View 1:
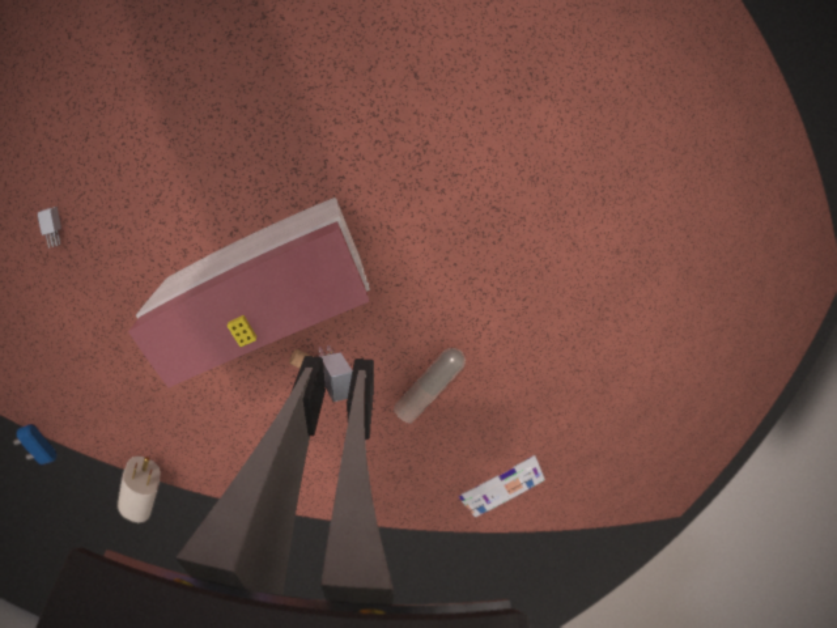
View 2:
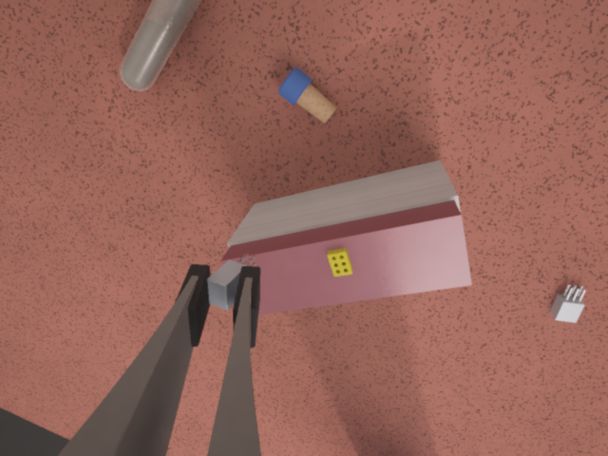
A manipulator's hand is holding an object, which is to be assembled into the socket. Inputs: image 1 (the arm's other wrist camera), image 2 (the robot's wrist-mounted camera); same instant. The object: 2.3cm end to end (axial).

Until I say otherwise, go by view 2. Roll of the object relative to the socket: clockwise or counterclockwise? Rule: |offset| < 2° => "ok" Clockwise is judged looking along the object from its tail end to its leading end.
clockwise

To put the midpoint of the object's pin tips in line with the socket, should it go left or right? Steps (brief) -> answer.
Leading end at [250, 262], socket at [339, 264]
Gap along the axis ≈ 14.4 mm
Pushed straight in, it lands at [260, 244]
Its miss has a component of 81.5 px left
Scale that way ≈ 2.26 px/mm
Offset = 81.5 / 2.26 = 36.1 mm
=> right
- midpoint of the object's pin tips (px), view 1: [324, 355]
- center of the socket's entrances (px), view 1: [241, 333]
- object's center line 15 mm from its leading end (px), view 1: [335, 375]
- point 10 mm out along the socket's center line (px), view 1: [237, 345]
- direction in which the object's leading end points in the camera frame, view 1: [-0.47, -0.42, 0.78]
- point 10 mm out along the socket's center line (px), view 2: [337, 277]
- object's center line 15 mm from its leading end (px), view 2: [230, 282]
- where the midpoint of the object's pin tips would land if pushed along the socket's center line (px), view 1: [323, 337]
